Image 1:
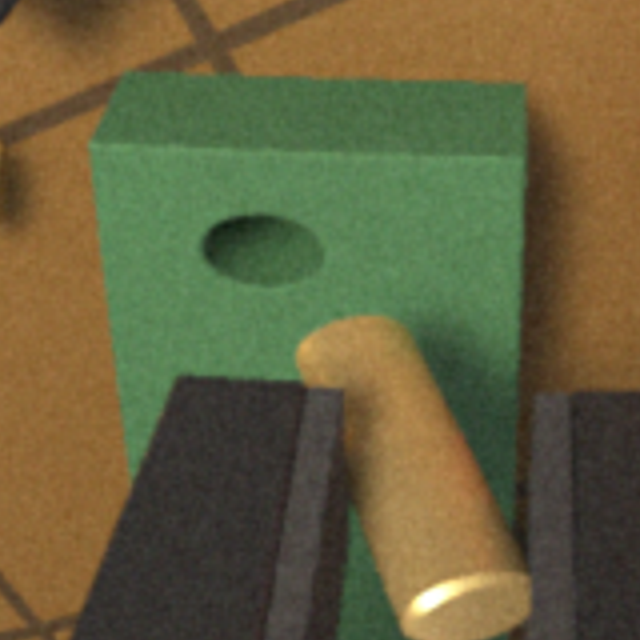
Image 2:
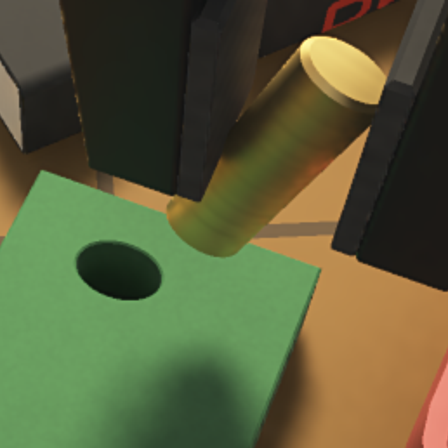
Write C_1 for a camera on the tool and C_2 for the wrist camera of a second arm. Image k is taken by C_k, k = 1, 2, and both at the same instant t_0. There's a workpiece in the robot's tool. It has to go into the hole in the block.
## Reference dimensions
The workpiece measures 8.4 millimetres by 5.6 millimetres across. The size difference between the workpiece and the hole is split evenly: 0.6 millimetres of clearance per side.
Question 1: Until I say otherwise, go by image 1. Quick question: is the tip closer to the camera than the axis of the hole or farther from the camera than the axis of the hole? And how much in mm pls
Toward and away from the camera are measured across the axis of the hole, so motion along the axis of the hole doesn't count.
2.0 mm closer
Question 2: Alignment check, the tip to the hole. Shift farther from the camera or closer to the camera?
farther
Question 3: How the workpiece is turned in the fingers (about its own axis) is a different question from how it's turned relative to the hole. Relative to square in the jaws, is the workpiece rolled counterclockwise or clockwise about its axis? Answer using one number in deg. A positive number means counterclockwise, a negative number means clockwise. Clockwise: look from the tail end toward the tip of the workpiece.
0.0
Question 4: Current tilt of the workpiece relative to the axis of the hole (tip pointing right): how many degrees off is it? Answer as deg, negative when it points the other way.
-19.4
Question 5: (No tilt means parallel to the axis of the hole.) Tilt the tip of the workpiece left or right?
Right
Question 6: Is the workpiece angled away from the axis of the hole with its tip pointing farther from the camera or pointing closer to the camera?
farther
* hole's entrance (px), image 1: [262, 253]
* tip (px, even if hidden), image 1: [352, 345]
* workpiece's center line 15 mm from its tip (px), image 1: [412, 478]
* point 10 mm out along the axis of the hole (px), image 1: [242, 328]
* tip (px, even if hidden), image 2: [201, 228]
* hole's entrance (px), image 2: [118, 270]
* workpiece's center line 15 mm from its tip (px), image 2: [273, 153]
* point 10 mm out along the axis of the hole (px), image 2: [122, 215]
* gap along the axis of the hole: 11.9 mm
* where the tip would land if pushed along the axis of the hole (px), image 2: [191, 293]
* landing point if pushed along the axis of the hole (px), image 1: [367, 253]
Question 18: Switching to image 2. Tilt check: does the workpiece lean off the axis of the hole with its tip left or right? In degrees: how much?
19.1° left
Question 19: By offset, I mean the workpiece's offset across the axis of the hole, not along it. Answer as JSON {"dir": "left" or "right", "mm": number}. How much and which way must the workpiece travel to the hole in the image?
{"dir": "left", "mm": 8.0}
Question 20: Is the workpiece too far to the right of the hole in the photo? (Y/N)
Y
